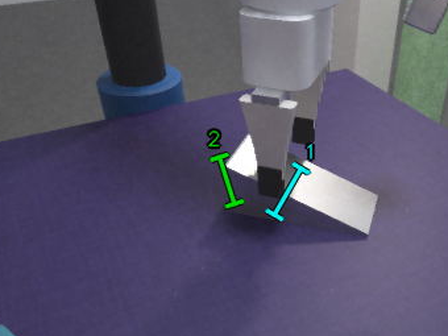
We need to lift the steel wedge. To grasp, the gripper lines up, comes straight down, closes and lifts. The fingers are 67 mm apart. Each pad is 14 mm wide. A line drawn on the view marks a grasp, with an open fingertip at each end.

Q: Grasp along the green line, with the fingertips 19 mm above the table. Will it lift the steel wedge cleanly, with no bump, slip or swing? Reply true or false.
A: false
